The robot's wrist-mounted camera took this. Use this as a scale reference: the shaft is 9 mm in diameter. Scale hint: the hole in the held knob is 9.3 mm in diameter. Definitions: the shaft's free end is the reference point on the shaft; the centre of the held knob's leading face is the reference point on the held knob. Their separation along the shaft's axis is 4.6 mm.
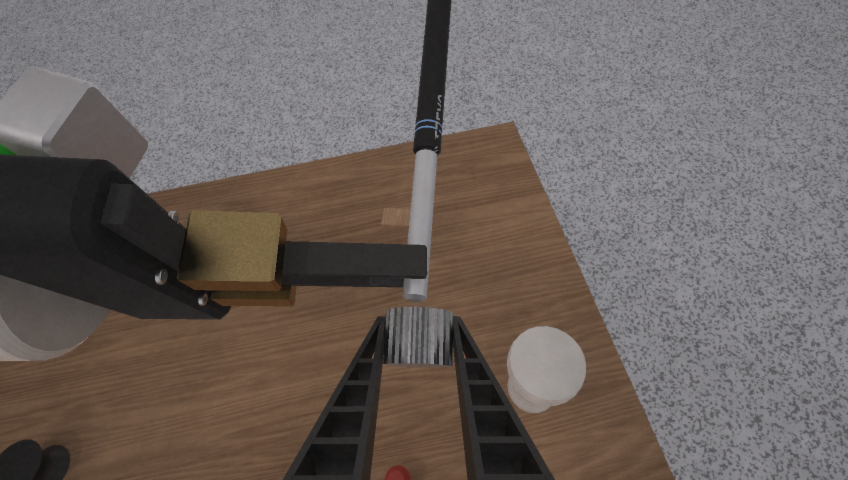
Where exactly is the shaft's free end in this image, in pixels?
(414, 300)

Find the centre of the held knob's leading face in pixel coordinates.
(419, 312)

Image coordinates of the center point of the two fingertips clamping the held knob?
(418, 323)

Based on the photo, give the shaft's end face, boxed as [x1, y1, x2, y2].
[406, 299, 422, 302]

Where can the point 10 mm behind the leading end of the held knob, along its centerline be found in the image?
(418, 341)

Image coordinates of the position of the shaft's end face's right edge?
(422, 301)

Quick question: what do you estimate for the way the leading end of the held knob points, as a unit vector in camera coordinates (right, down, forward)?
[0.03, -0.94, 0.34]

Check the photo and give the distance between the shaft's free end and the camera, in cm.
15.3 cm

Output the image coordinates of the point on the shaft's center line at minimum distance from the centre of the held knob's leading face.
(413, 313)

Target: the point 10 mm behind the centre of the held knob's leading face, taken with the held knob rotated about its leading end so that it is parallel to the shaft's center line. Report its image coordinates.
(417, 341)

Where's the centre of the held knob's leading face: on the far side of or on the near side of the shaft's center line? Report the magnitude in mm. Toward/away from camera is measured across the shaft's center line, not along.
2 mm to the near side

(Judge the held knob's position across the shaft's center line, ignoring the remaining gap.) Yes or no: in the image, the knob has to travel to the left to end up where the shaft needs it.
Yes

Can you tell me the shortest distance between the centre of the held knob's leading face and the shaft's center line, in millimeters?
3
